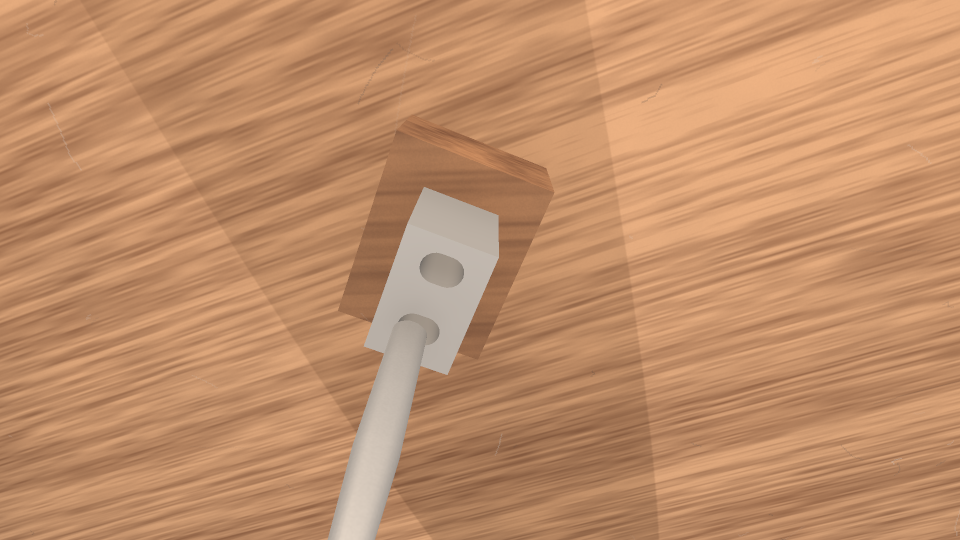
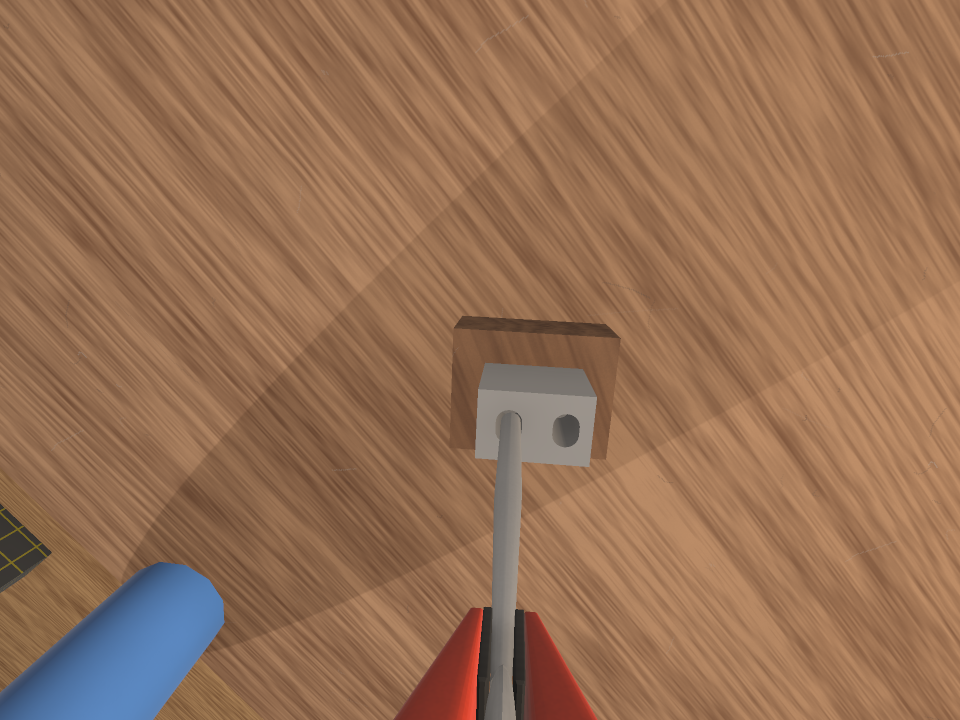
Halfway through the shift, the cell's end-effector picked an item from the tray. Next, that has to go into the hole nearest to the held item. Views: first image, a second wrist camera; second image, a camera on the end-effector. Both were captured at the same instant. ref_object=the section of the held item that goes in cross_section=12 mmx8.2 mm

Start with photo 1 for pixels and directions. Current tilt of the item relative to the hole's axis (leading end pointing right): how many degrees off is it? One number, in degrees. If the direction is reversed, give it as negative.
0

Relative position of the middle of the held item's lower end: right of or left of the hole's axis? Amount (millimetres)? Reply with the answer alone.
Left, 3 mm

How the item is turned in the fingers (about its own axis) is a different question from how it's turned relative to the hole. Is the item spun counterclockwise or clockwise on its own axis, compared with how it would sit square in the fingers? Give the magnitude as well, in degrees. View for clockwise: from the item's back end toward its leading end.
Clockwise, 1°
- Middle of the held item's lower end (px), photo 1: (411, 327)
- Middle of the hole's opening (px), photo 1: (418, 329)
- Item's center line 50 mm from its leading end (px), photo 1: (385, 420)
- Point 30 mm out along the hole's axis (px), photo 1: (405, 379)
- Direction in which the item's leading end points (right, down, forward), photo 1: [0.03, -0.40, 0.92]
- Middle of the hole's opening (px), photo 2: (508, 426)
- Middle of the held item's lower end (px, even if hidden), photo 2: (510, 422)
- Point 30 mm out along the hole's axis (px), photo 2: (507, 457)
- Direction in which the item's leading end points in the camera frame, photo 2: [0.08, -0.24, 0.97]
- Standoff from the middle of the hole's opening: 2 mm
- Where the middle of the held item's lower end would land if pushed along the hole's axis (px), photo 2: (510, 421)
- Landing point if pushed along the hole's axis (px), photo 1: (412, 325)

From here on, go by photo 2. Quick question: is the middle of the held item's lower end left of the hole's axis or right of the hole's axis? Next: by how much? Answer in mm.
Right, 1 mm

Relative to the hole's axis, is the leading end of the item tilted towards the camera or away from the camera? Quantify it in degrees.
0°
